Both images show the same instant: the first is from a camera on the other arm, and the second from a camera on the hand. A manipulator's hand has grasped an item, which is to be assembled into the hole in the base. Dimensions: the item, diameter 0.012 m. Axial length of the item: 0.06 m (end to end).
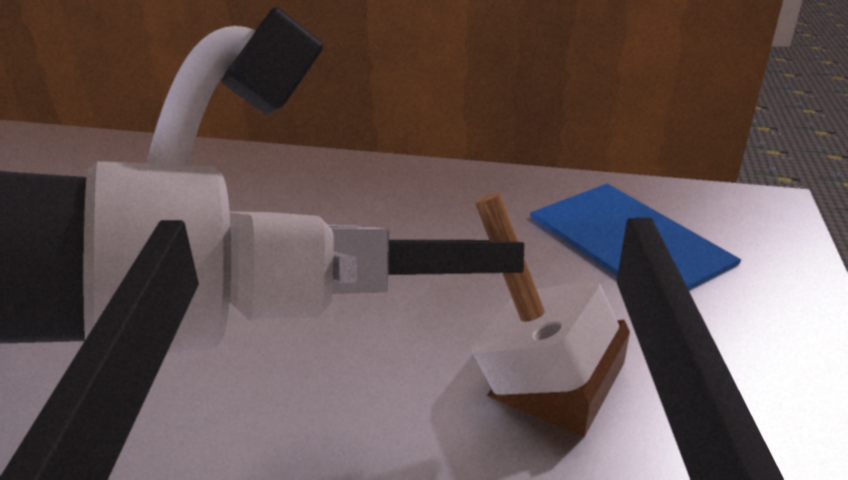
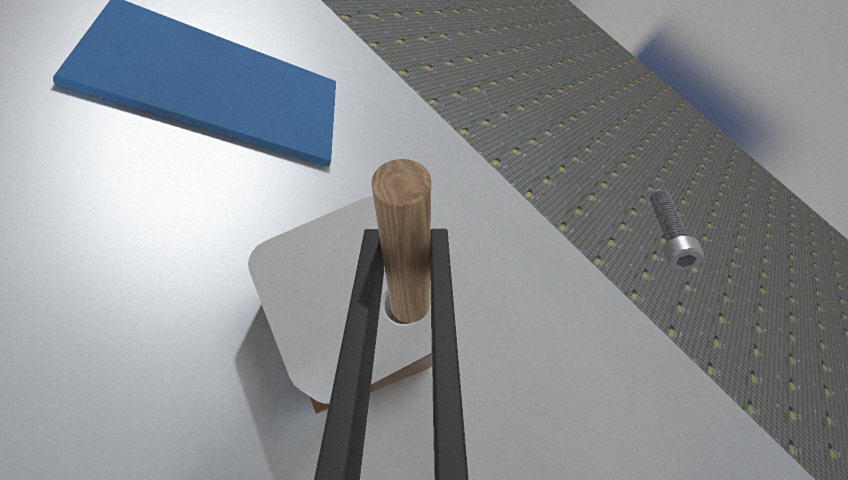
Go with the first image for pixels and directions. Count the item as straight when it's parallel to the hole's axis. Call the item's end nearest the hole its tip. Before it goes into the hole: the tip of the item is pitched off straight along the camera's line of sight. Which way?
Toward the lens

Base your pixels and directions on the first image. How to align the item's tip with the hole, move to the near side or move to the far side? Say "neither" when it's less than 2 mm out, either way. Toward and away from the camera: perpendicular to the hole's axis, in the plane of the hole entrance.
Far side

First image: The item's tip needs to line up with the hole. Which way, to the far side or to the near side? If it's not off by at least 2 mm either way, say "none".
Far side

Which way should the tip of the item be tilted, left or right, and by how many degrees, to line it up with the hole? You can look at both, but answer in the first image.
Right, 5 degrees

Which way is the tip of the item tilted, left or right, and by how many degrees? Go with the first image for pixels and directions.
Left, 5 degrees

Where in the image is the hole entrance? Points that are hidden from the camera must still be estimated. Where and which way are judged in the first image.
(546, 330)

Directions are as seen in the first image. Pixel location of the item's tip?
(532, 315)

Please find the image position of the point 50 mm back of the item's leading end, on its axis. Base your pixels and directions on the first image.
(495, 218)

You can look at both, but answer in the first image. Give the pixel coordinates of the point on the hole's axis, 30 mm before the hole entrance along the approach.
(520, 277)

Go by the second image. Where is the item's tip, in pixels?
(410, 304)

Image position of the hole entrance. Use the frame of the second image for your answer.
(404, 303)

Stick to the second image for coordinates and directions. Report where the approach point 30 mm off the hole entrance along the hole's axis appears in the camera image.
(400, 269)

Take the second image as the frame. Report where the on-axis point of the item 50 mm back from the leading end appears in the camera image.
(403, 210)

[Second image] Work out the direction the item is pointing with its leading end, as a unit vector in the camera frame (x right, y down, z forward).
[0.00, 0.53, 0.85]

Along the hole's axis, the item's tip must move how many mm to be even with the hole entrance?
12 mm

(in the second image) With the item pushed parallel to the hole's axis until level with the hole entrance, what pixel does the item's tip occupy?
(410, 315)

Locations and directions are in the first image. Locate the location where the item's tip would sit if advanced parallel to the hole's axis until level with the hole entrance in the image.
(542, 336)

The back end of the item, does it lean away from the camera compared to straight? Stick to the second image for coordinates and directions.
Yes

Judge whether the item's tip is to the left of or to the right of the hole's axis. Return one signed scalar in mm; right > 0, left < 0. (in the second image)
2

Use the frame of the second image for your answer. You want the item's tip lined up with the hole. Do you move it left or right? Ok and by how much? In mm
Left, 2 mm
